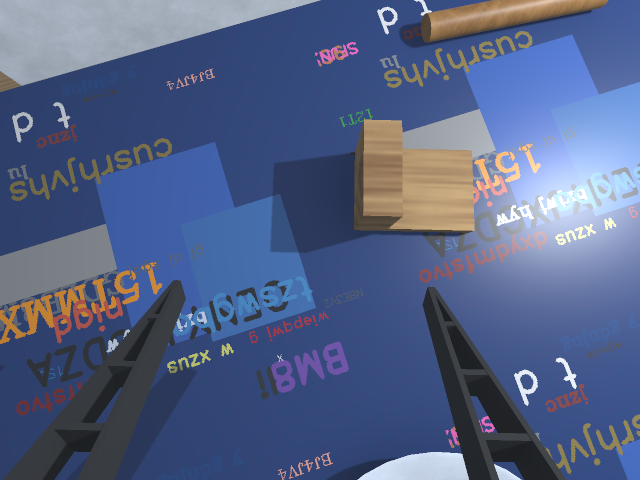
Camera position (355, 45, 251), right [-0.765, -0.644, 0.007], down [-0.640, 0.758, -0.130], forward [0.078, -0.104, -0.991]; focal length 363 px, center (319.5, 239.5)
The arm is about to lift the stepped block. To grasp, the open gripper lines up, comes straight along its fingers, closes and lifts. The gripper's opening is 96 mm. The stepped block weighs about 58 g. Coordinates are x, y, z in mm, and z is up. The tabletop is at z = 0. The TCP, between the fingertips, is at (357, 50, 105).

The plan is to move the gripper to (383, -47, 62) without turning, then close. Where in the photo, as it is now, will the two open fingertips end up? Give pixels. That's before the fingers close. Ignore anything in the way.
(298, 122) and (472, 127)

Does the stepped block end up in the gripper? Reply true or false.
false

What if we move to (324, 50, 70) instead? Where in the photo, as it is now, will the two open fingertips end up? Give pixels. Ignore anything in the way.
(261, 334) and (458, 339)

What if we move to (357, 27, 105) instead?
(222, 245) and (459, 251)

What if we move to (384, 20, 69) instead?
(210, 210) and (397, 215)

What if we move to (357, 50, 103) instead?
(186, 290) and (424, 296)

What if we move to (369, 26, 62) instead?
(229, 239) and (412, 244)

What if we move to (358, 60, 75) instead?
(191, 303) and (392, 308)
